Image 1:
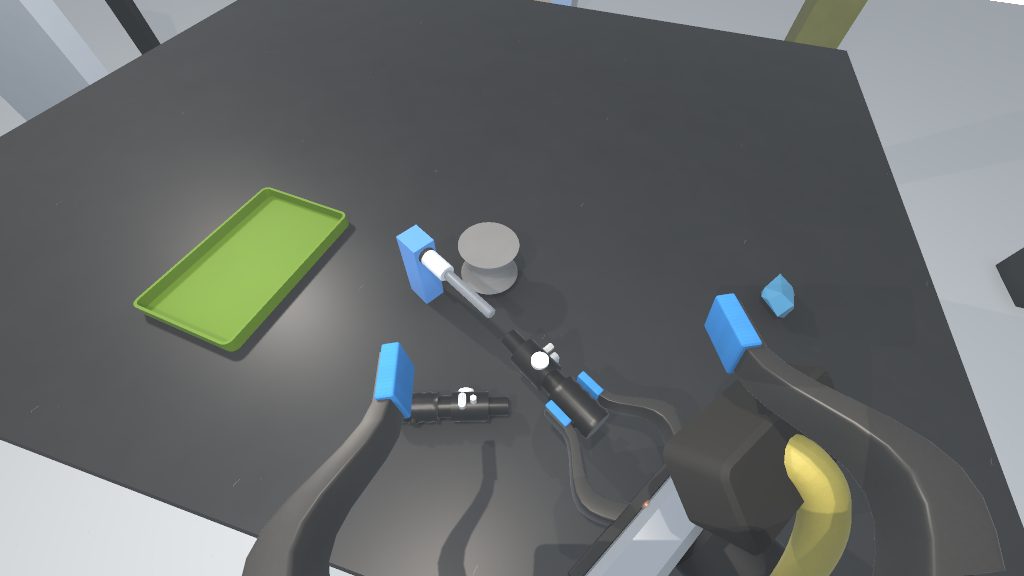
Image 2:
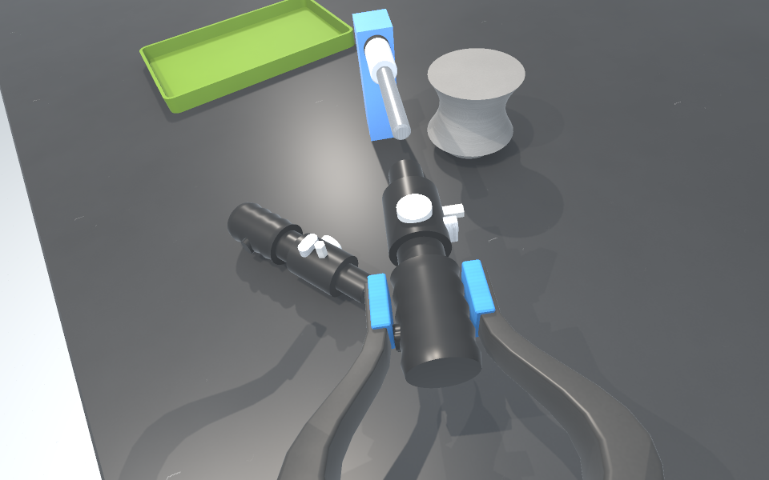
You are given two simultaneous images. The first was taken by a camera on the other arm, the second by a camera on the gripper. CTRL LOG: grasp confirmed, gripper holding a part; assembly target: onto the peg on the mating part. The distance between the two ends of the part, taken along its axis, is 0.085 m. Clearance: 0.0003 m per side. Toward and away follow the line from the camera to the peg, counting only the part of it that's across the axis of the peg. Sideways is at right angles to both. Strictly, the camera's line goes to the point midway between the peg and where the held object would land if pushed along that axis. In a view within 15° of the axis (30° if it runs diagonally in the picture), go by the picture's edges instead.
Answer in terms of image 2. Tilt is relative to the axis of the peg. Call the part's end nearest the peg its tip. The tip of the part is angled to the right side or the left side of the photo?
It is angled to the right side.

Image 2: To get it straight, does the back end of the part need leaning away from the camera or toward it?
Away from the camera

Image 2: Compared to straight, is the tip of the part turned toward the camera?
No

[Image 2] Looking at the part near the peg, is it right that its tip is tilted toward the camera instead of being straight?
No

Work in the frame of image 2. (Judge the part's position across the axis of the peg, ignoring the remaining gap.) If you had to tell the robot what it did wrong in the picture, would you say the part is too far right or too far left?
I'd say it's too far left.

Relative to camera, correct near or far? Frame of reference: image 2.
Near

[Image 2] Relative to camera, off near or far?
Far

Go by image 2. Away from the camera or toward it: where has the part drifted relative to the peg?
Away from it
